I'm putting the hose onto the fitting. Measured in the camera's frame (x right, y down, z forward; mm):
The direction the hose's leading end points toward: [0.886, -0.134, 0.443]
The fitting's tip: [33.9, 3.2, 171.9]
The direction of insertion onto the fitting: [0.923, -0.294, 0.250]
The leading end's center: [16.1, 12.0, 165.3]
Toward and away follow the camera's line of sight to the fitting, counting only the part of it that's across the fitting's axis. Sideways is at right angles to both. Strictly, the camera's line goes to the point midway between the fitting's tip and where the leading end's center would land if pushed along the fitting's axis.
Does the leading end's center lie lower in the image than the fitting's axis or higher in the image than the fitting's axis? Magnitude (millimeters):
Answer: 3.1 mm lower
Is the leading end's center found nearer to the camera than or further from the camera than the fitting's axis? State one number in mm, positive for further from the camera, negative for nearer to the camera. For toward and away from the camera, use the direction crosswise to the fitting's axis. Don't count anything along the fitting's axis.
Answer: -1.2
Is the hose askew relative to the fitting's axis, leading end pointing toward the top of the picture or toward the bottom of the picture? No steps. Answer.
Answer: Down
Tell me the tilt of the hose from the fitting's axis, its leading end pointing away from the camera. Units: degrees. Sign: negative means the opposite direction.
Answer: 12.8
